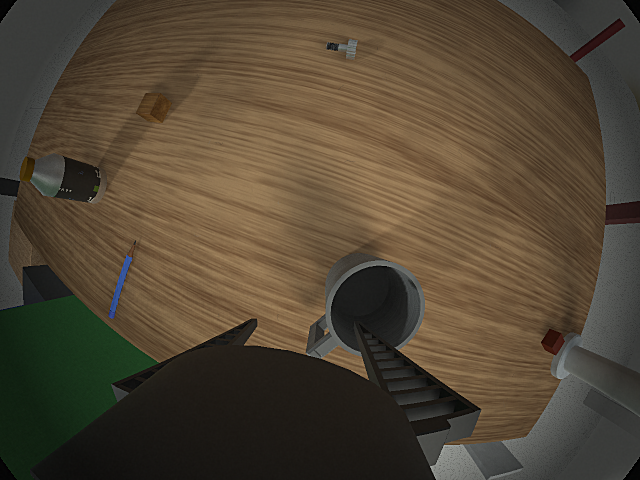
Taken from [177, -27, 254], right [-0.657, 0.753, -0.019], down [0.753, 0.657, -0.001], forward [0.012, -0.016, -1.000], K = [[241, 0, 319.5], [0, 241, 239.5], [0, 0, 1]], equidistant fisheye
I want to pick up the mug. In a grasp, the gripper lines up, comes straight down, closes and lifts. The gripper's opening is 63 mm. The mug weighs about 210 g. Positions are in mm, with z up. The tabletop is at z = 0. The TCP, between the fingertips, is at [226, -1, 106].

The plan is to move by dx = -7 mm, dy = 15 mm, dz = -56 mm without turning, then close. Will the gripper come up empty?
No

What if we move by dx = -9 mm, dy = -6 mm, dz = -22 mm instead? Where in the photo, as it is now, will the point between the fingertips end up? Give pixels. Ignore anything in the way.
[309, 300]

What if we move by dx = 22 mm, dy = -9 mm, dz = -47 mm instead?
[284, 316]

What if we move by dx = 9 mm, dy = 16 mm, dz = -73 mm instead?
[317, 315]

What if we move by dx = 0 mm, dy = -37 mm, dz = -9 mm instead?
[264, 284]

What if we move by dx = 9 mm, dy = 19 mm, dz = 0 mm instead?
[317, 352]

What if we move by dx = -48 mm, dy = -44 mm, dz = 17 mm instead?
[298, 220]

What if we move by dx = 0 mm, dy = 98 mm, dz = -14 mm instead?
[400, 388]

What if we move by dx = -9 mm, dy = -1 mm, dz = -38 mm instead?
[315, 299]
